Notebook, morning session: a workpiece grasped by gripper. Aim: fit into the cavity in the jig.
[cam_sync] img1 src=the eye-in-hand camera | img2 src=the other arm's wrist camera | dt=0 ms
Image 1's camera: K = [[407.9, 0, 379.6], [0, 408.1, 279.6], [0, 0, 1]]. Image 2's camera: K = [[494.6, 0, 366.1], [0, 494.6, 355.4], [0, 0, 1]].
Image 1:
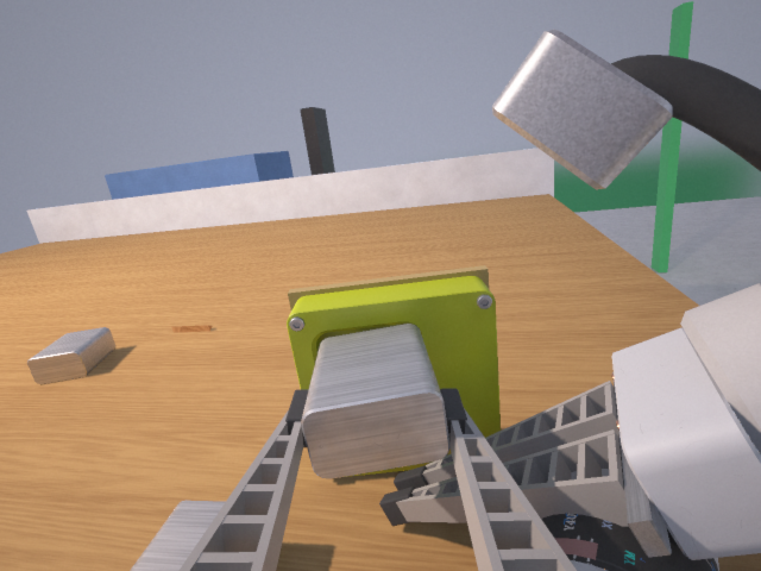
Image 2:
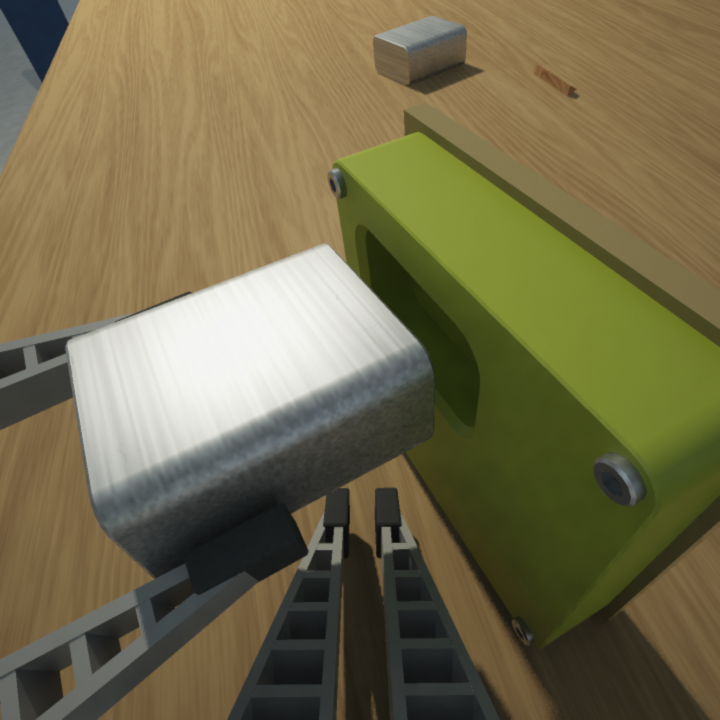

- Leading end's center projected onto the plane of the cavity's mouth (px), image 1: (373, 347)
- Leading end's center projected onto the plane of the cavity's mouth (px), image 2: (415, 318)
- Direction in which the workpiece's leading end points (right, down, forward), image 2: [0.87, -0.40, 0.28]

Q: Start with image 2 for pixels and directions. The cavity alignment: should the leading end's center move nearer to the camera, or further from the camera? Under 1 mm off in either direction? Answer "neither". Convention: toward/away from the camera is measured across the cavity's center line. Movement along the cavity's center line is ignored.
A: Further

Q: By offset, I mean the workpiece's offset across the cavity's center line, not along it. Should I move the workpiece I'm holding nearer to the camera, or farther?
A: I should move it farther.
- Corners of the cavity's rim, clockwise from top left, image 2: (355, 221), (476, 354), (467, 442), (367, 312)
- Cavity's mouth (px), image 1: (369, 358)

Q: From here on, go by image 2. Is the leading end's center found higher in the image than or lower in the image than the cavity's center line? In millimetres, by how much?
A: 2 mm higher

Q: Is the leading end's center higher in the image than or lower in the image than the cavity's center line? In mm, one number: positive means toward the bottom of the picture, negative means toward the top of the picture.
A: -2
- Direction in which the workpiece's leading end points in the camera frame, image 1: [-0.04, -0.27, 0.96]
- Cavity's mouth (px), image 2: (409, 328)
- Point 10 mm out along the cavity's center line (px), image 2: (372, 345)

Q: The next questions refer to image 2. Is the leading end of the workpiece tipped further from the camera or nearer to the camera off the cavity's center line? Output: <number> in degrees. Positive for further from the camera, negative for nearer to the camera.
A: 3.0

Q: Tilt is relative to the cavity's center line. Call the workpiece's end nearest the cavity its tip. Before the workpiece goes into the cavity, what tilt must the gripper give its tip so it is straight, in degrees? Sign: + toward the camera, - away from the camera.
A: +3.0°

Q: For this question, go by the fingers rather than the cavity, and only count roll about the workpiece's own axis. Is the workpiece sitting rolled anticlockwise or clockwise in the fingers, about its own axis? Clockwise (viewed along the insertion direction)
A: Anticlockwise
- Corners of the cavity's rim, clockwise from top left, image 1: (313, 335), (417, 323), (423, 380), (324, 391)
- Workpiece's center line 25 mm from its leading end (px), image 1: (374, 385)
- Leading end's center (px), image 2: (376, 335)
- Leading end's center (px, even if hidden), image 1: (373, 357)
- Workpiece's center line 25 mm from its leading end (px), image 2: (270, 383)
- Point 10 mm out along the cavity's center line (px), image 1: (368, 369)

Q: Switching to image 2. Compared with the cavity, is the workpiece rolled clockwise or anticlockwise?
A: Anticlockwise

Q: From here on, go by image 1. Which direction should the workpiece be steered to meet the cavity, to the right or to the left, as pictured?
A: It should be steered to the left.

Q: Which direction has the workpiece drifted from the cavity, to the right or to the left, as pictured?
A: It has drifted to the right.
